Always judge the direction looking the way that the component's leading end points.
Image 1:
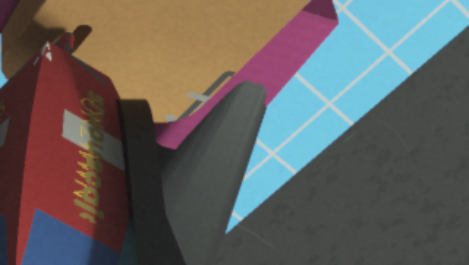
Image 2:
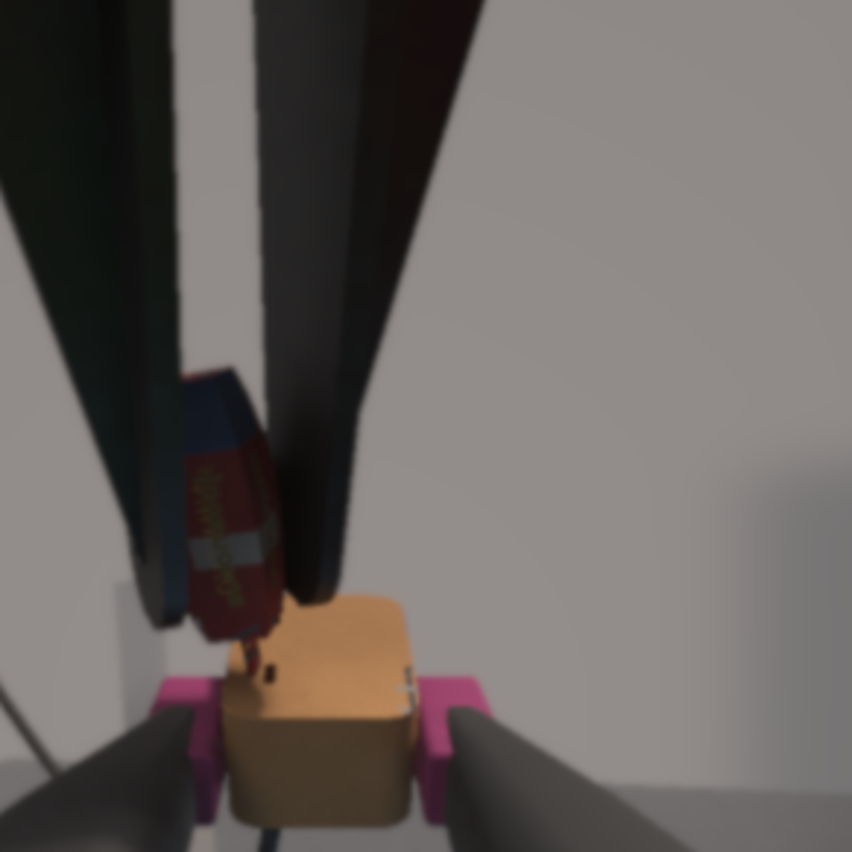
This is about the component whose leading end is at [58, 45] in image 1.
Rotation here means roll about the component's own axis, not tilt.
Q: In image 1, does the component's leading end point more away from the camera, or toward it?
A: Away

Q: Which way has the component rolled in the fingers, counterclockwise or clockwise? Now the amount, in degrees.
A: Clockwise, 33°

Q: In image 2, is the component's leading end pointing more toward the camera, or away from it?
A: Away

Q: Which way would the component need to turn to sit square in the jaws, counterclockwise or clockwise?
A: Counterclockwise
